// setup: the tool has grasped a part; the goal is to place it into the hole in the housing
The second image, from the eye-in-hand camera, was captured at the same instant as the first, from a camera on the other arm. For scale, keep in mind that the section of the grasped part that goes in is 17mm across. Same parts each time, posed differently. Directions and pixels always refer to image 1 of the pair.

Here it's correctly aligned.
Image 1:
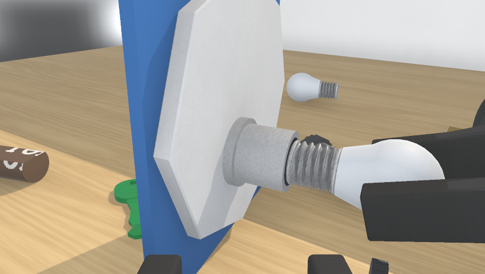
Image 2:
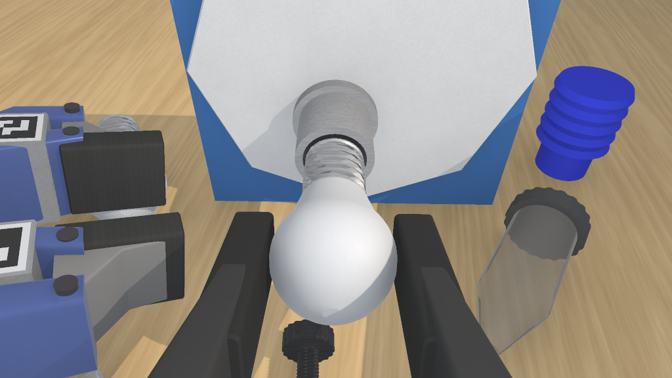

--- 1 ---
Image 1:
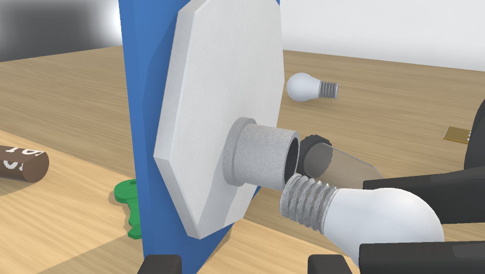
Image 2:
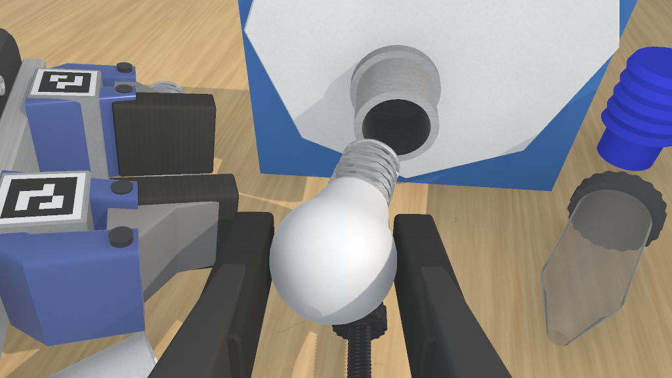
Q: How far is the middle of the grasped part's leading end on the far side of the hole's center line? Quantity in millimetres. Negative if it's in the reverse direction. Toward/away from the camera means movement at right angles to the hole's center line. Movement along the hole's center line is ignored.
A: -0.1

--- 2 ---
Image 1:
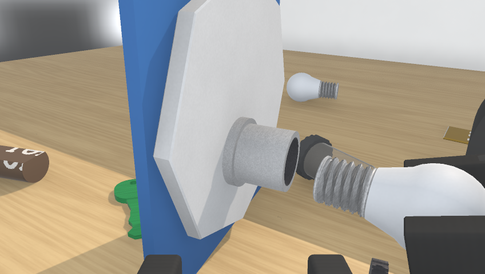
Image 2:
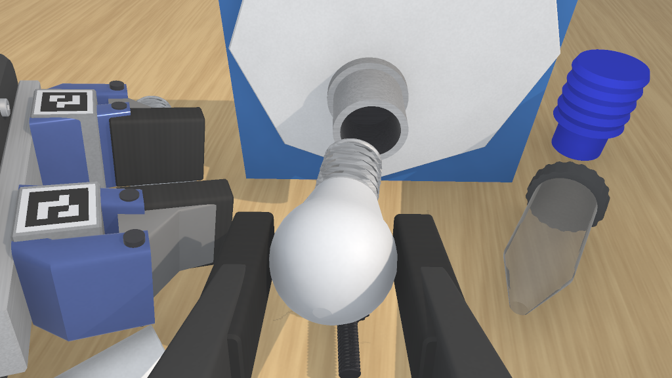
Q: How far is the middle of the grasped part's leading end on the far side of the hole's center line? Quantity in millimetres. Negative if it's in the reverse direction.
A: -4.2

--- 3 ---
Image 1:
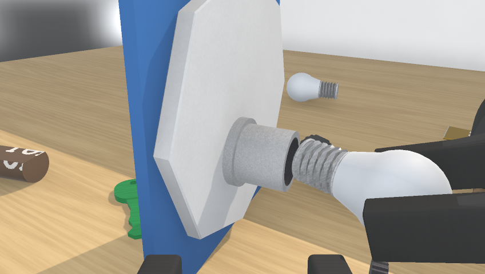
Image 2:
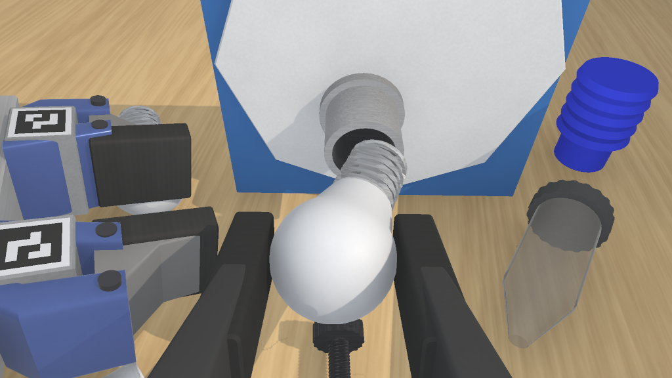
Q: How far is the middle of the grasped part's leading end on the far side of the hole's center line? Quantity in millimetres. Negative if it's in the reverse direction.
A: 3.6
